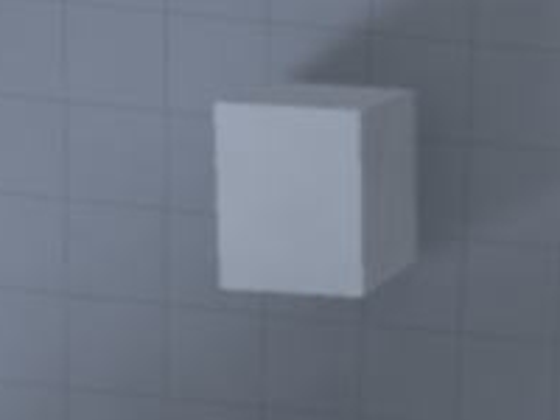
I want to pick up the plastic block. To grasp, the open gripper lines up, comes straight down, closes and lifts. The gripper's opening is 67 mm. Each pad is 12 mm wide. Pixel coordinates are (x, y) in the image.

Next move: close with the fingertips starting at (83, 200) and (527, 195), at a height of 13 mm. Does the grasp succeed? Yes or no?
Yes
